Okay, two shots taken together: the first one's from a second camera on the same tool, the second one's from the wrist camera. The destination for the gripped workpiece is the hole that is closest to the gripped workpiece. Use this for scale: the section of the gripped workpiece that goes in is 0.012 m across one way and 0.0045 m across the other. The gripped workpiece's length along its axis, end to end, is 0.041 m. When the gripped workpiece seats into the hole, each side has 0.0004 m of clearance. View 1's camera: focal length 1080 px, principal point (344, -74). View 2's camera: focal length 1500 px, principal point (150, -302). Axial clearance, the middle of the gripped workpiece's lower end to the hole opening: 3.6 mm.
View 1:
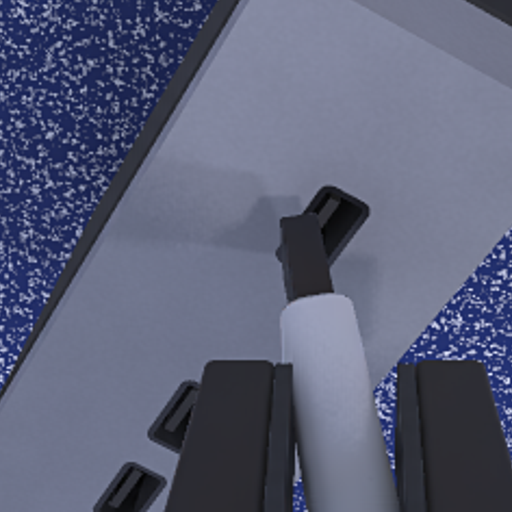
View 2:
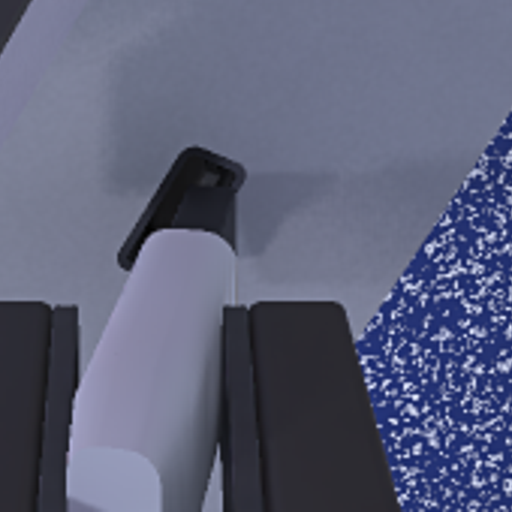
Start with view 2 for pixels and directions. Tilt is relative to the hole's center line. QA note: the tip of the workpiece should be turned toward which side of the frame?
Left

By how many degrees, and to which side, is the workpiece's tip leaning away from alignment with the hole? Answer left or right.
15 degrees, right

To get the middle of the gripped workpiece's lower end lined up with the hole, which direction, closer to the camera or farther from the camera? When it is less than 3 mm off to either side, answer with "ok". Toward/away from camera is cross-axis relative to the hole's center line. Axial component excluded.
ok

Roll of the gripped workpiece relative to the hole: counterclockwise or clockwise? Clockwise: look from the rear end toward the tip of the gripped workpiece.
counterclockwise

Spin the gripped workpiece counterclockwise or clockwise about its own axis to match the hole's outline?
clockwise

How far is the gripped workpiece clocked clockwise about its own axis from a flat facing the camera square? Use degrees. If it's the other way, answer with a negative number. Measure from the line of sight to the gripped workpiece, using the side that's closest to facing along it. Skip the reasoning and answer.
-18

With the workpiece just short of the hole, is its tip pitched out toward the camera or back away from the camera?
Back away from the camera

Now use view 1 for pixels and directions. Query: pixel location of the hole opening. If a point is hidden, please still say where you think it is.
(322, 233)

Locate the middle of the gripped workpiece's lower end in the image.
(299, 244)

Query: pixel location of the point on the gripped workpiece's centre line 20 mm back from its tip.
(329, 395)

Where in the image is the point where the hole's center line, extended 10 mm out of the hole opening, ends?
(309, 289)

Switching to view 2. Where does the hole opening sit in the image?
(181, 216)

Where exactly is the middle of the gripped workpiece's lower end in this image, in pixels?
(211, 248)

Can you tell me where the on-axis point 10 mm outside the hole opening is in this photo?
(198, 288)

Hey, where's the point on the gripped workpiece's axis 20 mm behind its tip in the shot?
(172, 361)

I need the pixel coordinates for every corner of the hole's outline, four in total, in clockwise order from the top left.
(190, 152), (239, 172), (172, 278), (124, 260)

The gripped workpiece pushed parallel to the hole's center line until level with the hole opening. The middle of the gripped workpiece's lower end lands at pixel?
(205, 223)

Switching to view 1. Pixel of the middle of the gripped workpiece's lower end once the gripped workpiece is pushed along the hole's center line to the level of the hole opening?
(303, 225)

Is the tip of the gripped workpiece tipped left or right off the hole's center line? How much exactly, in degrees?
21° left

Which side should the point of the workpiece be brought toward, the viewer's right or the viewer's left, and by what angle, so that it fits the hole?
The viewer's right, 21°

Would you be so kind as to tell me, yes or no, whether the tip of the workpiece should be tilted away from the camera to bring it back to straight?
Yes

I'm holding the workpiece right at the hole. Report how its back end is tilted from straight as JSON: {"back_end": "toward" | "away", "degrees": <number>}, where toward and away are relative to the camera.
{"back_end": "away", "degrees": 9}
